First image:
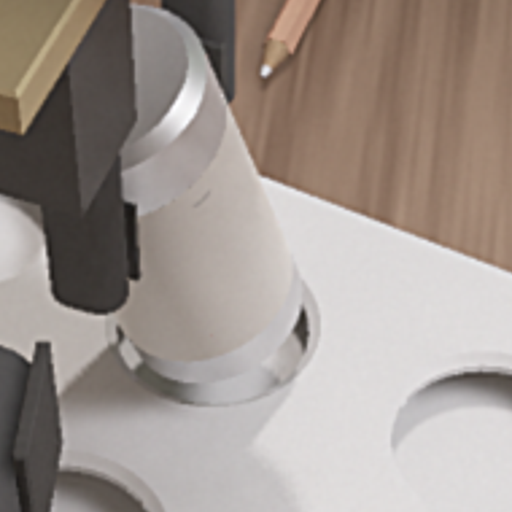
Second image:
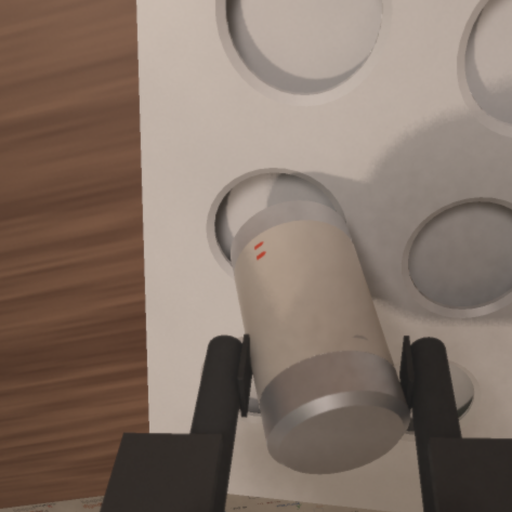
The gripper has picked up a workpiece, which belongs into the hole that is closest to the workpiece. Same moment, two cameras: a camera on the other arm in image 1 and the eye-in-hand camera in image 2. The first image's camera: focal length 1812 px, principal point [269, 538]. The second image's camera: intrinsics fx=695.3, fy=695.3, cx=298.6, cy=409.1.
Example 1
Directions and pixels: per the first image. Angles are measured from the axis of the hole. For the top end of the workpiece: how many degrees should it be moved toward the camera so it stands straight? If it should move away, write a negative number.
-8°

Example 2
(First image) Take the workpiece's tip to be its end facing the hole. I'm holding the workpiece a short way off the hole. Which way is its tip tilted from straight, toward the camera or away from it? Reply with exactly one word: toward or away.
away

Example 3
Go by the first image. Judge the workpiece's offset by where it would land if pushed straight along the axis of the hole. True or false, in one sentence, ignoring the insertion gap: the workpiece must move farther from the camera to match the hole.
True, it must move farther from the camera.

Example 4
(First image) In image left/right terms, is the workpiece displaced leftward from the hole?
No

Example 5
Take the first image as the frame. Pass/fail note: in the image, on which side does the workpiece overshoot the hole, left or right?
Right

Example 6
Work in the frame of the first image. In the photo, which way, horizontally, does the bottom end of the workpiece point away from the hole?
Right

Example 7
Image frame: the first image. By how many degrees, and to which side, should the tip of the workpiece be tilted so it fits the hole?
16° to the left

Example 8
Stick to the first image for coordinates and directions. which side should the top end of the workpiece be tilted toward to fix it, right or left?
right
